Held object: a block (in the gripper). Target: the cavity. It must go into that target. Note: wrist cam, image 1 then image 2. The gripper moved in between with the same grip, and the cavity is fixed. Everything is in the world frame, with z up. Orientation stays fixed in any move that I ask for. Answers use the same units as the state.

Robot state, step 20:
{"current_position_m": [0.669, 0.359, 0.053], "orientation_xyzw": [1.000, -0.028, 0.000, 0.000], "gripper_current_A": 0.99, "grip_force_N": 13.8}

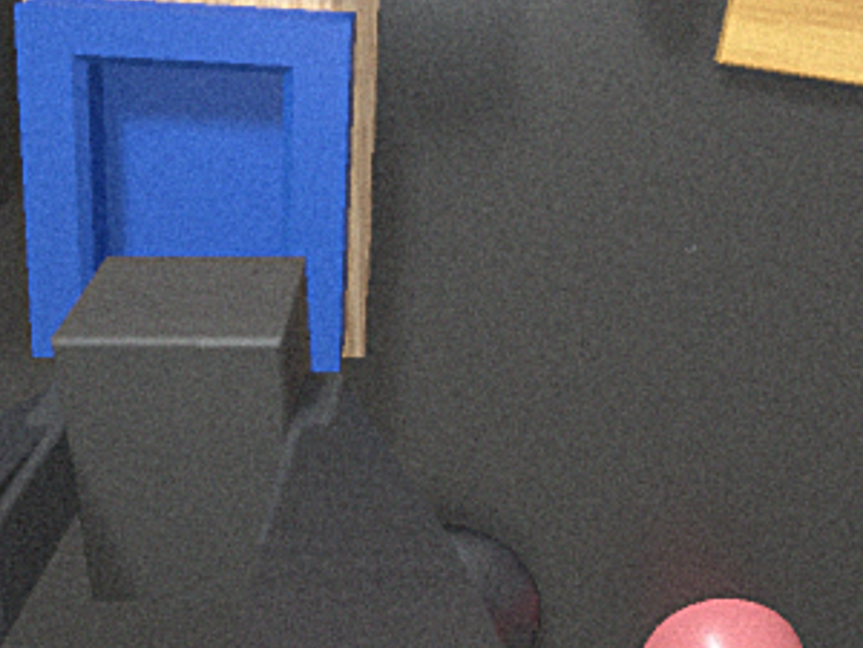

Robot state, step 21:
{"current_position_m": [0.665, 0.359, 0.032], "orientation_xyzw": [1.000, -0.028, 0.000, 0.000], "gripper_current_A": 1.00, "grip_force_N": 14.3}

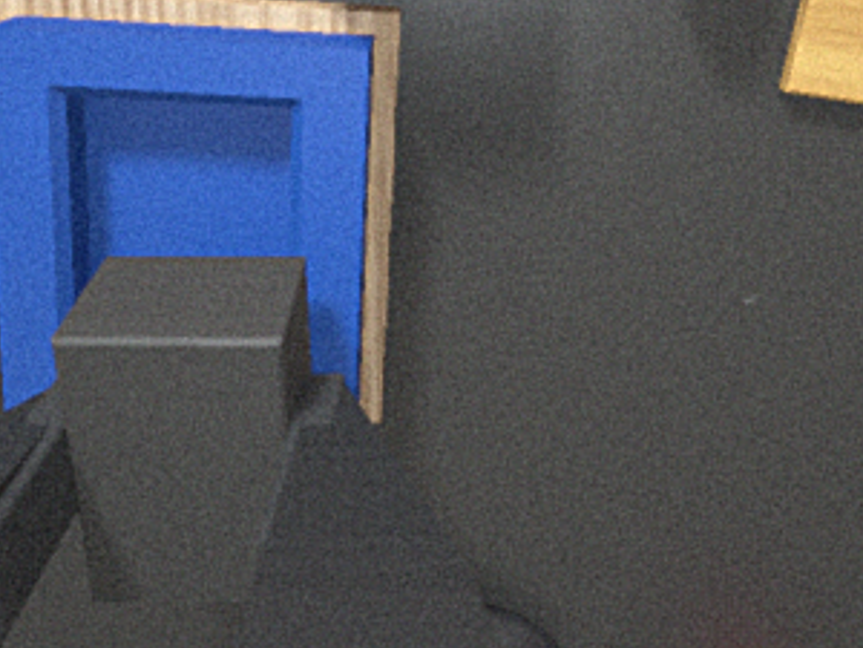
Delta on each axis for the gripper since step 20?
[-0.004, 0.000, -0.021]

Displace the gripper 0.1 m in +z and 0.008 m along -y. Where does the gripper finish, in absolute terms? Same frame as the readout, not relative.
[0.665, 0.351, 0.132]
